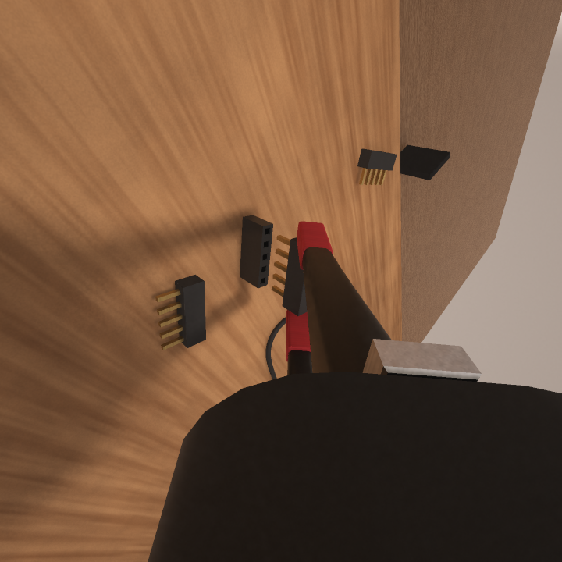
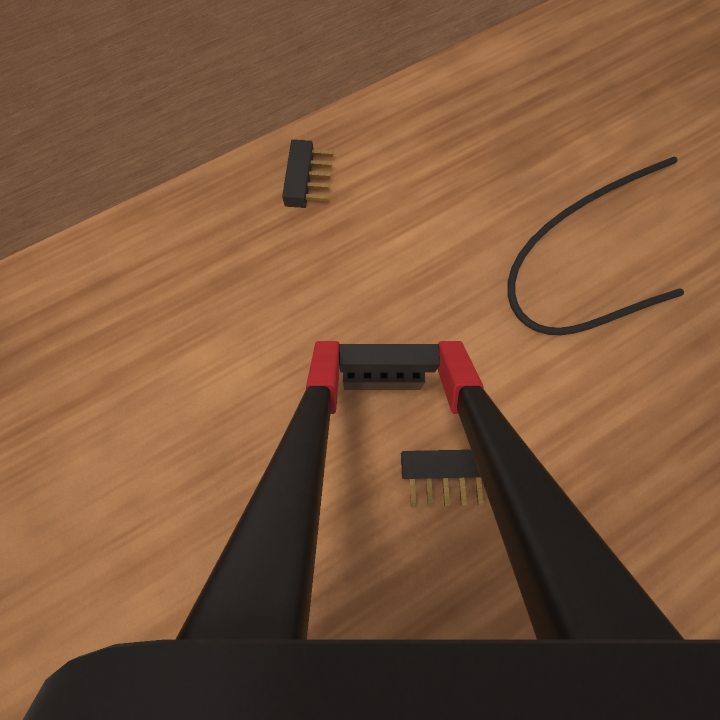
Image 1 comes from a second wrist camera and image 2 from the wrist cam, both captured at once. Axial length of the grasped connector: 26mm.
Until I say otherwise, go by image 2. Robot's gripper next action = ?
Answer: It's lined up and straight, so slide it straight in.
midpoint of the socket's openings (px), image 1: (265, 257)
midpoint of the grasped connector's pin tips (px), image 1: (275, 263)
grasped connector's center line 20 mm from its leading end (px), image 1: (301, 277)
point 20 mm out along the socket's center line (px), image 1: (289, 270)
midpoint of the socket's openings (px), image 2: (383, 374)
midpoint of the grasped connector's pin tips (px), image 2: (385, 370)
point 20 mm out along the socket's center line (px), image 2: (386, 363)
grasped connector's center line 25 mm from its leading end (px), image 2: (389, 354)
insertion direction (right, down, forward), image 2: [0.00, 0.28, 0.96]
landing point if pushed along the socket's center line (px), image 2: (384, 374)
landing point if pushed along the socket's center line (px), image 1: (265, 257)
